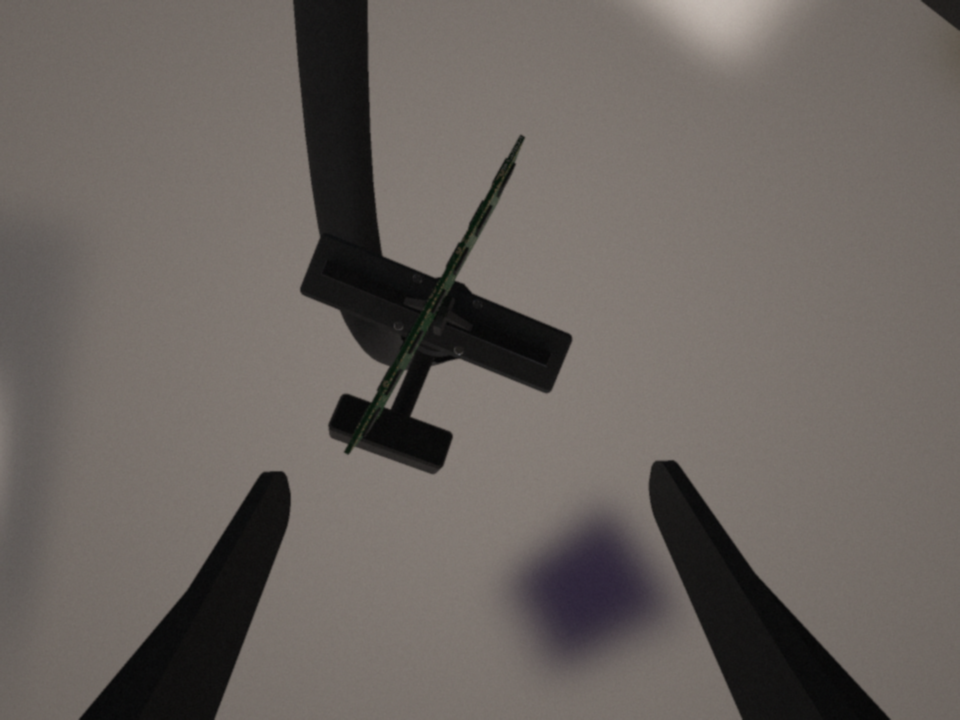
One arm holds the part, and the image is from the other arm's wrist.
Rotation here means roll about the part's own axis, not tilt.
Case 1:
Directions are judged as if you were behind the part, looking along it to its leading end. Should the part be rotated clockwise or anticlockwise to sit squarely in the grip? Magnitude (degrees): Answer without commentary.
7 deg clockwise
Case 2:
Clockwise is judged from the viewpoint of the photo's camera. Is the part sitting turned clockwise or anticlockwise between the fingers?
Clockwise
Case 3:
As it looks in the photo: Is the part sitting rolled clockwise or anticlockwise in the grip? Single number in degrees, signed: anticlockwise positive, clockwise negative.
-7
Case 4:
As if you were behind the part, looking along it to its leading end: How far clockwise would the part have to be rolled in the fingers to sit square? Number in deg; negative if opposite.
7
